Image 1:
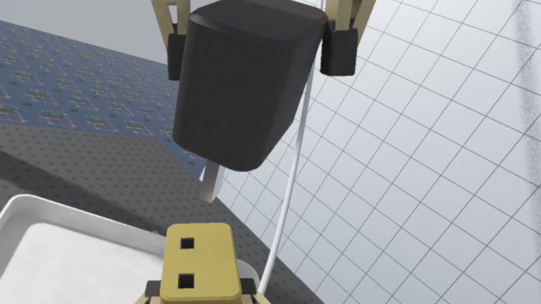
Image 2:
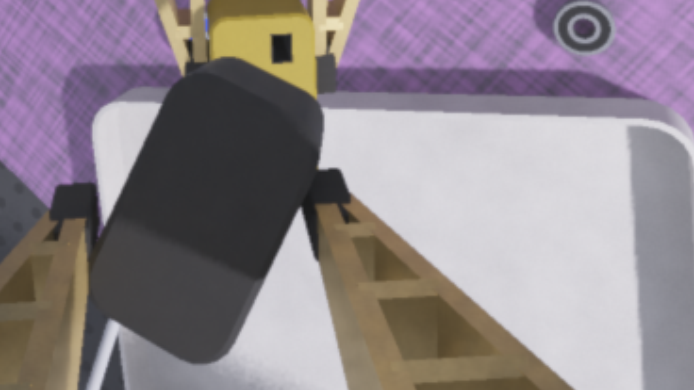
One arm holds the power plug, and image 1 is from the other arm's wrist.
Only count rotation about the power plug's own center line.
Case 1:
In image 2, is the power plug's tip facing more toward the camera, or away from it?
away
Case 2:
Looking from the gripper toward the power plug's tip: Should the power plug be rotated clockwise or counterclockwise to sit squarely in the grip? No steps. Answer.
counterclockwise
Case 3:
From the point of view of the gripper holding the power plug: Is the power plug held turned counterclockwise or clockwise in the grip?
clockwise
